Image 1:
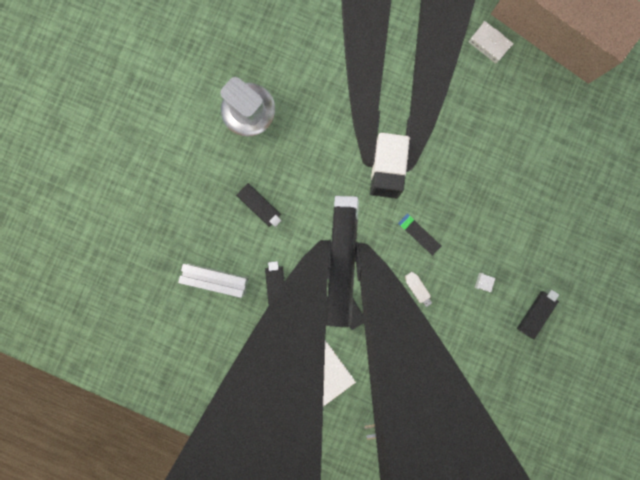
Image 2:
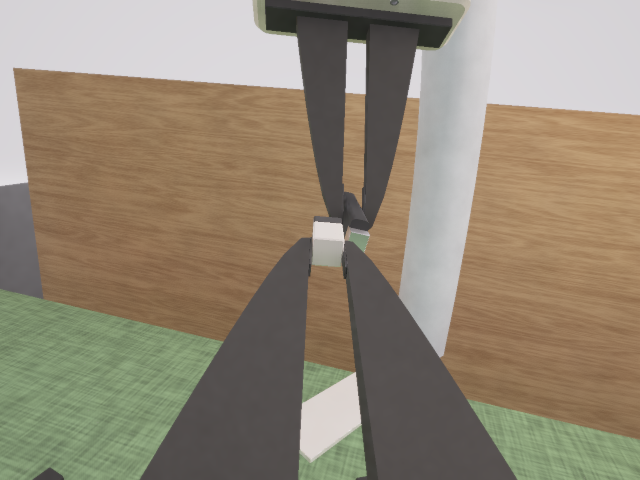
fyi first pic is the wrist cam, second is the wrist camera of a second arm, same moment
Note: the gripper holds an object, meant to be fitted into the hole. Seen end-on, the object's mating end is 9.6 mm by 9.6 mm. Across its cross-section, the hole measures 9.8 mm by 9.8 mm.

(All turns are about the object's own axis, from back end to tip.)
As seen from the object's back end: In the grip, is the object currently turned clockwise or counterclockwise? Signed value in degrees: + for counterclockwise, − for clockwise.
10

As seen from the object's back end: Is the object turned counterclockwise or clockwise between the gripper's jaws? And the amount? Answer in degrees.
10° counterclockwise

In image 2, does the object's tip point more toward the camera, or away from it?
Toward

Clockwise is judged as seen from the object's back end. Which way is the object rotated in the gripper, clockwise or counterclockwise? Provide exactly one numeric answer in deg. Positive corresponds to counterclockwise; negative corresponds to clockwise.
10
